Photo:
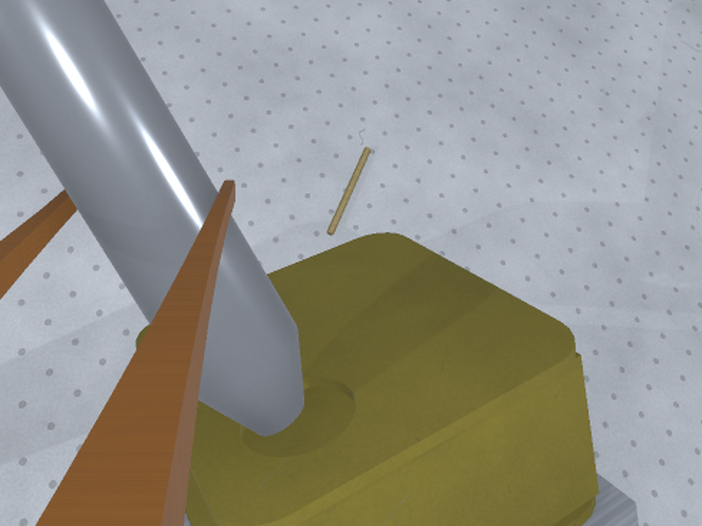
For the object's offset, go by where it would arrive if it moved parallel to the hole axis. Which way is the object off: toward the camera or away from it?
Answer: Toward the camera, 1.4 mm.
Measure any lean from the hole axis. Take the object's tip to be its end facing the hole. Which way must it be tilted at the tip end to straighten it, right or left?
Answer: left
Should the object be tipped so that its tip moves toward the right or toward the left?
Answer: Its tip should move toward the left.
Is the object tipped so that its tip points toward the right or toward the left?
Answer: Its tip points toward the right.
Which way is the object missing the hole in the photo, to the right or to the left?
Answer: It's missing it to the left.
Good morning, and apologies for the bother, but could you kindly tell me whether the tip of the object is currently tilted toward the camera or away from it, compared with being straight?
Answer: Toward
